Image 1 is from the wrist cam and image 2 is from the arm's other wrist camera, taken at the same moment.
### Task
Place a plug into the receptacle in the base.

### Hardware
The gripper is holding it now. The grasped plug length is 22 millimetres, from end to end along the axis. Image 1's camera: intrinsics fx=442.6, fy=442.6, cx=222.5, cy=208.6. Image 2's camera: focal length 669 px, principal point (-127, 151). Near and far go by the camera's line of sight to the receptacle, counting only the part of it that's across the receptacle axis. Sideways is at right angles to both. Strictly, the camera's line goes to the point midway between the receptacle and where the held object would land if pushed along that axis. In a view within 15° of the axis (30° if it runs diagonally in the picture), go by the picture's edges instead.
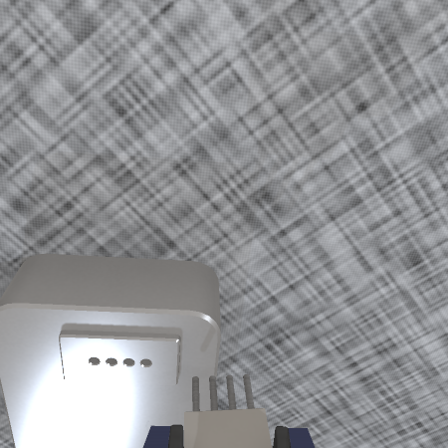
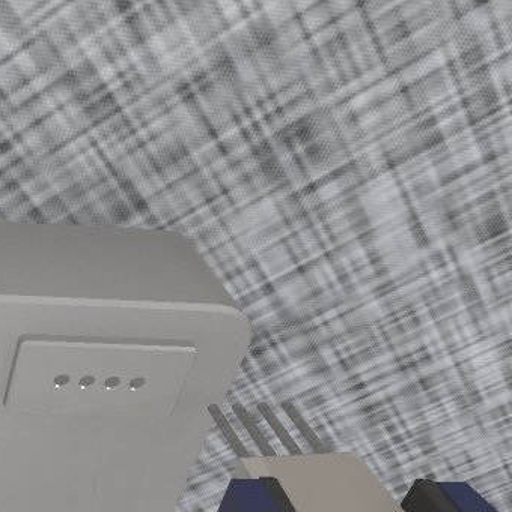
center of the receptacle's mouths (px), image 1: (120, 362)
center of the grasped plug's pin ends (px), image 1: (220, 377)
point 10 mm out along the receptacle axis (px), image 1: (110, 404)
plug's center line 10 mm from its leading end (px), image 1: (224, 421)
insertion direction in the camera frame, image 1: [-0.03, -0.47, 0.88]
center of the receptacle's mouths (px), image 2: (100, 382)
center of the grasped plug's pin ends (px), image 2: (249, 405)
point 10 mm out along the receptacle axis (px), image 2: (127, 446)
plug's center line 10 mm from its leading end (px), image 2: (295, 471)
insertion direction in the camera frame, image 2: [-0.03, -0.47, 0.88]
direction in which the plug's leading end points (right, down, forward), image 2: [-0.07, -0.47, 0.88]
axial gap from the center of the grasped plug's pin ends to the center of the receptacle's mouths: 2 mm
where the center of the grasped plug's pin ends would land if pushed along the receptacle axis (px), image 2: (243, 396)
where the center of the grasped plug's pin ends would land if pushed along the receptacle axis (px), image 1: (220, 371)
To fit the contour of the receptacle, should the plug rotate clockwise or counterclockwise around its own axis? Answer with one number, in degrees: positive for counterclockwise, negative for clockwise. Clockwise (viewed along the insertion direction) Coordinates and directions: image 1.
-3.4
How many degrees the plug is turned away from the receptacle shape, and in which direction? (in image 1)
3.4° counterclockwise
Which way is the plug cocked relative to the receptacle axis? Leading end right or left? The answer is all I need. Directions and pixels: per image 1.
left
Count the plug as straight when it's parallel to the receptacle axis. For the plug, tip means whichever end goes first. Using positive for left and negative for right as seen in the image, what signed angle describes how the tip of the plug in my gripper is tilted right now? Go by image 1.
2.5°
